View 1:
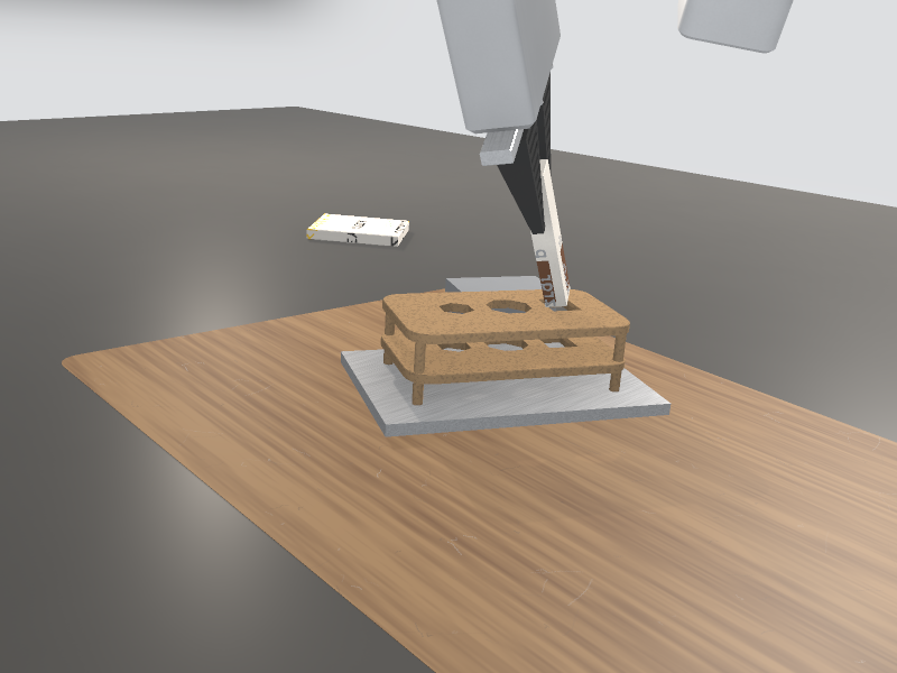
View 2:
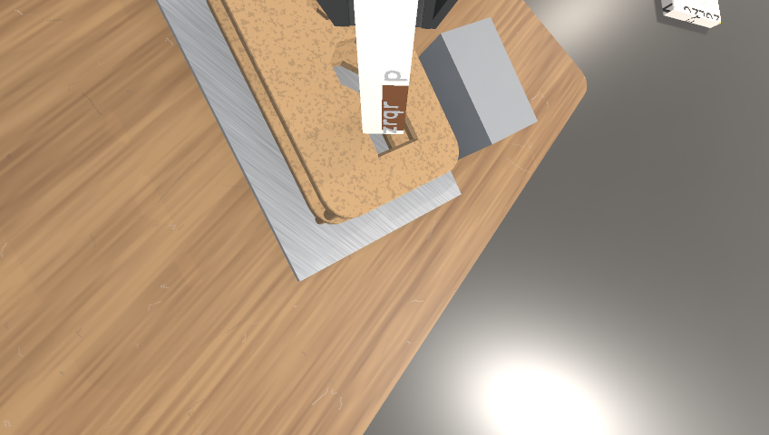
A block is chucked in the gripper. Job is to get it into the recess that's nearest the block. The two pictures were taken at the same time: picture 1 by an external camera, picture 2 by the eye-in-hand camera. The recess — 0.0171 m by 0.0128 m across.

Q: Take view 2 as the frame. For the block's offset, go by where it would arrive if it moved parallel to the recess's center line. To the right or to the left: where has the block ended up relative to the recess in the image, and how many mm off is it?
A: To the left, 5 mm
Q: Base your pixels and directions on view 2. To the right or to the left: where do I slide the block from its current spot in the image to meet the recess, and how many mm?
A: To the right, 5 mm
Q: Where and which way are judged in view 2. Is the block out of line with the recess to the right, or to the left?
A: left
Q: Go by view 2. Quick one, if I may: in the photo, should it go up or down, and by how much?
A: Down, 1 mm
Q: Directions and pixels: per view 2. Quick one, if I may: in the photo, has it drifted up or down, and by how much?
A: Up, 1 mm
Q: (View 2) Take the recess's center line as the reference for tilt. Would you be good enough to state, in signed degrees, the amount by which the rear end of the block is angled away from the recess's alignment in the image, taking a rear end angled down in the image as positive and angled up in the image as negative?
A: -12°
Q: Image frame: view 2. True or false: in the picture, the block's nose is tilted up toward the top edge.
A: False
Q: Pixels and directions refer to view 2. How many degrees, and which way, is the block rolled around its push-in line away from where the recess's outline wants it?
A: 32° clockwise.
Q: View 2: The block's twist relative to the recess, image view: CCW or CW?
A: CW
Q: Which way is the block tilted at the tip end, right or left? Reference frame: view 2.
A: Right
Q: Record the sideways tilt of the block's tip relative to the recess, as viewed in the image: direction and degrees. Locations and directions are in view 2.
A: Right, 21°
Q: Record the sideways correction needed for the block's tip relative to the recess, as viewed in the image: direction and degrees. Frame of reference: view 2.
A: Left, 21°
